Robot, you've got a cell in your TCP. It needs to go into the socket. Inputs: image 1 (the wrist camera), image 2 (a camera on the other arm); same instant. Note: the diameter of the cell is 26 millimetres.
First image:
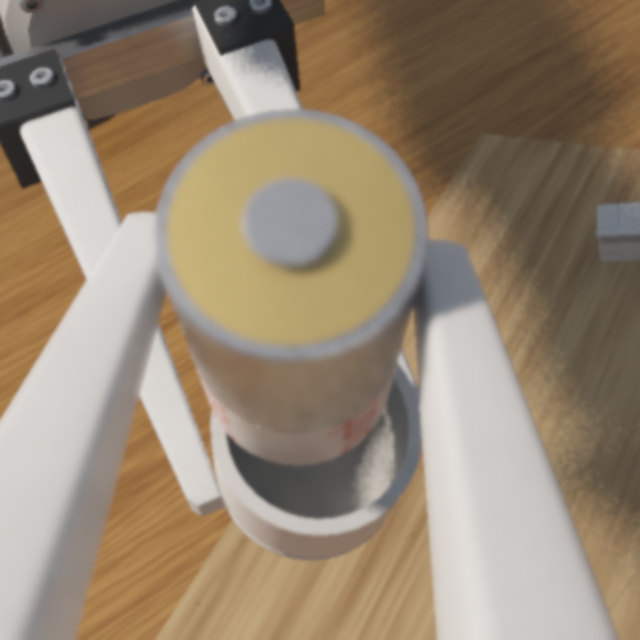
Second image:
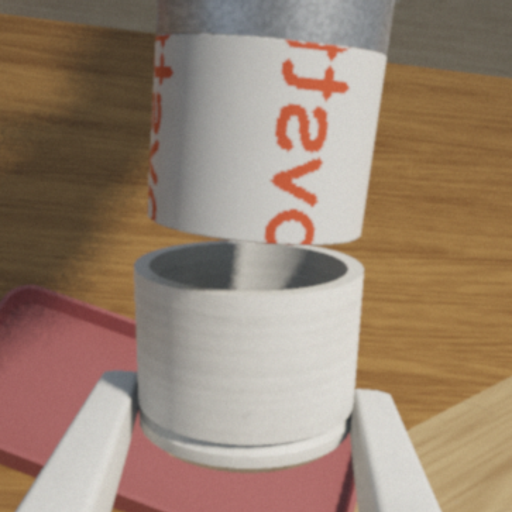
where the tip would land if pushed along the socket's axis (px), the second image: (252, 276)
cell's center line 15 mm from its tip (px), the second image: (266, 95)
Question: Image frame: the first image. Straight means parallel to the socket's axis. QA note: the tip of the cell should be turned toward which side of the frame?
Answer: Left
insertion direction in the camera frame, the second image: [-0.01, 0.93, 0.36]
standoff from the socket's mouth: 6 mm
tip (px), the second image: (253, 225)
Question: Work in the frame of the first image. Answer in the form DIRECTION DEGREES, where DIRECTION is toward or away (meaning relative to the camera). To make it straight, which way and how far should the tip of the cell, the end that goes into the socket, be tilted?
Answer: toward 4
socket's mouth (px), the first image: (317, 422)
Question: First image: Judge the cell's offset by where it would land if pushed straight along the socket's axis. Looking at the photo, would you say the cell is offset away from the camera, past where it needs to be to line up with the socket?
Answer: Yes
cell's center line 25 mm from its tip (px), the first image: (295, 312)
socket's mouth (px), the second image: (248, 264)
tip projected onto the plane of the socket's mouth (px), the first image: (296, 385)
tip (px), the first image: (297, 370)
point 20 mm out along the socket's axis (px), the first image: (326, 378)
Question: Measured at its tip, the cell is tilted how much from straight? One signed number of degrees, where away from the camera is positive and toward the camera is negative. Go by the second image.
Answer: -2°
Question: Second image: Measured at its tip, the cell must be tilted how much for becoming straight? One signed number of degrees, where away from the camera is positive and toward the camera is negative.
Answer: +2°
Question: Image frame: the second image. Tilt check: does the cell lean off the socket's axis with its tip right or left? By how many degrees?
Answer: left, 4 degrees
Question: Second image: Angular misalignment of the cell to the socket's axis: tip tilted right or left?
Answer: left
